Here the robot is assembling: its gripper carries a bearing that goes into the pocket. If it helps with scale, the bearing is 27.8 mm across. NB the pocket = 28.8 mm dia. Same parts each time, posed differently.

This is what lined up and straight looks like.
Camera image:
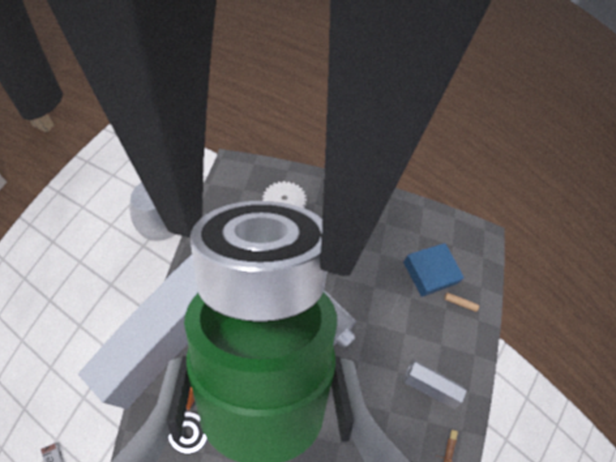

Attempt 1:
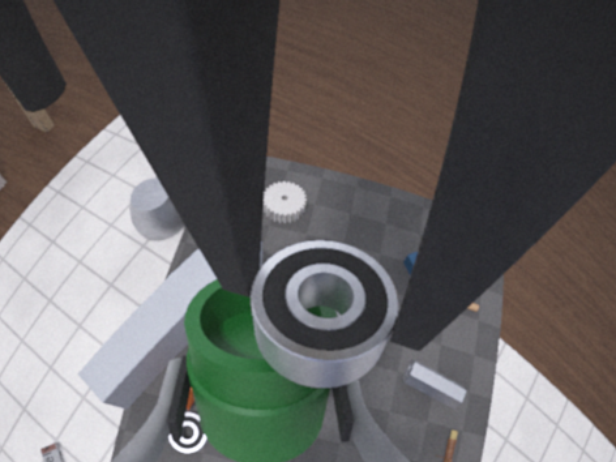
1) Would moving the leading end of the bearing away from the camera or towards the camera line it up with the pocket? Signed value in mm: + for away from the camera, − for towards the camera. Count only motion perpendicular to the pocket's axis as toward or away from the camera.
+8.1

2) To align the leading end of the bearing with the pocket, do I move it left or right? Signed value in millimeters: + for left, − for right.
+13.5
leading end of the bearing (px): (320, 326)

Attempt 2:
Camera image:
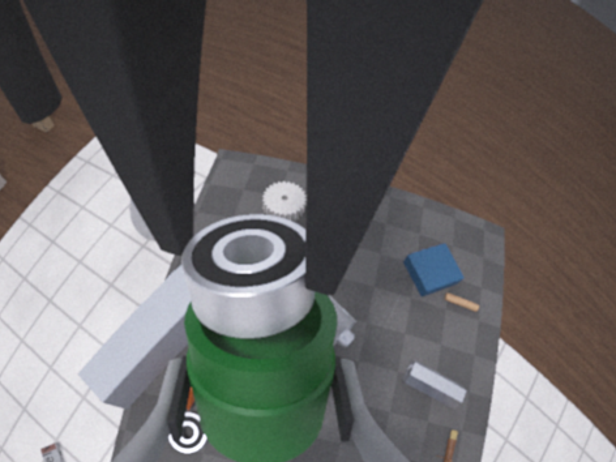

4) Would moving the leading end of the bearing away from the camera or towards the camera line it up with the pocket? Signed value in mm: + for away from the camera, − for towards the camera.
-0.8

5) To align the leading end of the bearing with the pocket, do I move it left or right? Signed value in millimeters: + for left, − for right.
-1.8
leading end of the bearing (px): (252, 291)

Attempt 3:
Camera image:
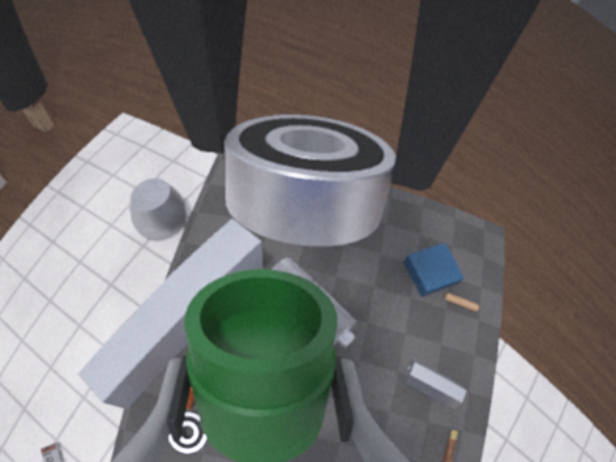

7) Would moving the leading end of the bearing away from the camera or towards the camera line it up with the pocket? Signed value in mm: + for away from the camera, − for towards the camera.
+3.2

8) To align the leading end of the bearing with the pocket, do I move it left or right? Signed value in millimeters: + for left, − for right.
+7.9
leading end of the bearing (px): (304, 200)

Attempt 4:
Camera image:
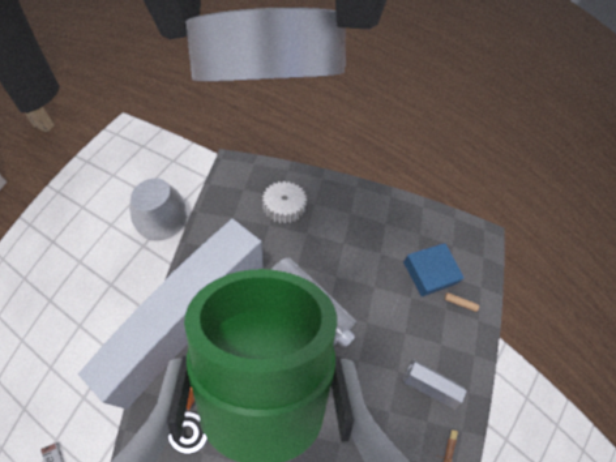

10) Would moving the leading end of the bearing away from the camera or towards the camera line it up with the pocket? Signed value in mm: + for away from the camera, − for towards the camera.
-11.0

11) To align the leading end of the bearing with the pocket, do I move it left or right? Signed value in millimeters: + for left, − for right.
+0.8
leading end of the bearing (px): (268, 71)
